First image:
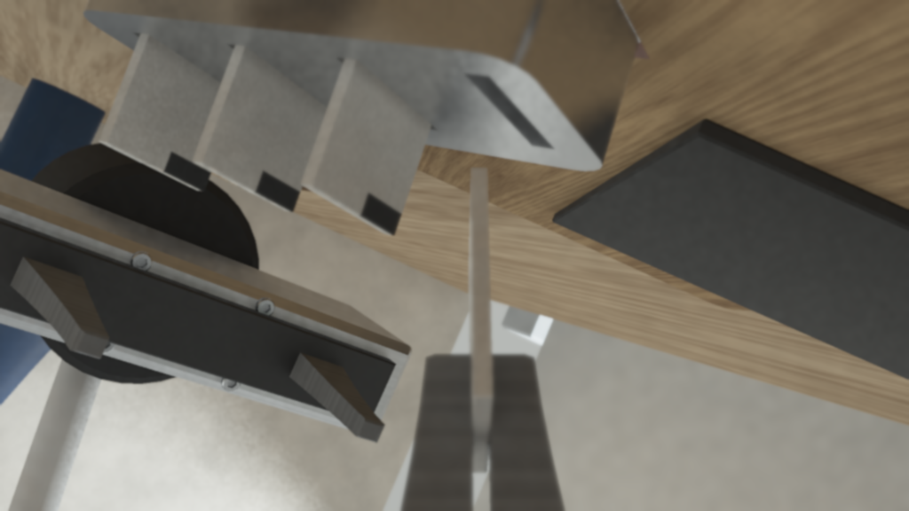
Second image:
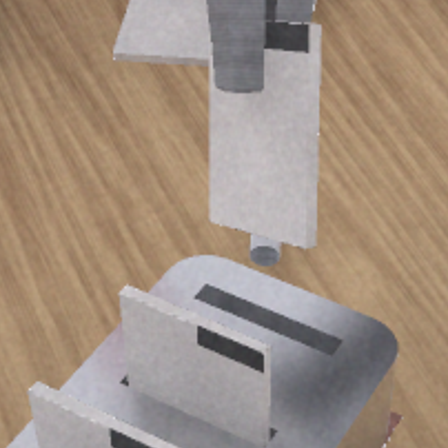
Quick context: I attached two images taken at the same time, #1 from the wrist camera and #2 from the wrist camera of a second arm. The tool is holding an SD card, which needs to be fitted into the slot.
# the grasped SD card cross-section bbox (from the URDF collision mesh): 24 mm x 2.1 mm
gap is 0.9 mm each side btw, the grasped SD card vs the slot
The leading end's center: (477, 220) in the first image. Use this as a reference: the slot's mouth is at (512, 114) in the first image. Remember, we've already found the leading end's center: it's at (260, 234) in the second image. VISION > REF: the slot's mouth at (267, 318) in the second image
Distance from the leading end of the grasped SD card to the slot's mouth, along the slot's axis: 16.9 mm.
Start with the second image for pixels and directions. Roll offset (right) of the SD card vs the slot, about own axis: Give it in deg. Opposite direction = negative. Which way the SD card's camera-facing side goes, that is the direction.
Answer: -23
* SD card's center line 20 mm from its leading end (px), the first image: (479, 349)
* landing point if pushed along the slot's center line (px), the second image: (259, 311)
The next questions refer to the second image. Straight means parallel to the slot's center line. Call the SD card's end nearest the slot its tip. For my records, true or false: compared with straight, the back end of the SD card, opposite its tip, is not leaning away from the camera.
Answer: False
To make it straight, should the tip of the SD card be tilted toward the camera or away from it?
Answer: The tip should be tilted 30° away from the camera.
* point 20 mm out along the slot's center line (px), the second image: (268, 226)
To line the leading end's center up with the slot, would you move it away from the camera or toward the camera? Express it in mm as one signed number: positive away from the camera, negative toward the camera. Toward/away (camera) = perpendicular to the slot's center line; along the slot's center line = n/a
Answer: -1.7
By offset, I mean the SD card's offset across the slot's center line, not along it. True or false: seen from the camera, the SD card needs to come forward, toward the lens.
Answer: True
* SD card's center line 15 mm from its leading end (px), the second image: (261, 136)
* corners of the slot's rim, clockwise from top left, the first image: (463, 72), (489, 76), (555, 149), (532, 145)
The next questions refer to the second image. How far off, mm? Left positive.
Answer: 1.2 mm
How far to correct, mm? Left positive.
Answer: -1.2 mm
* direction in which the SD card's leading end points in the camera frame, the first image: [0.00, -0.84, 0.55]
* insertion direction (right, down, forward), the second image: [-0.02, 0.69, 0.73]
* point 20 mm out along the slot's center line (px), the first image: (470, 244)
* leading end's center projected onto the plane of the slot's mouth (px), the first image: (513, 109)
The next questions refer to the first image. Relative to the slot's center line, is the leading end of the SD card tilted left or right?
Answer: left
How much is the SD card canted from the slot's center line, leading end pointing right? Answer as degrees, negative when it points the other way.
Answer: -15
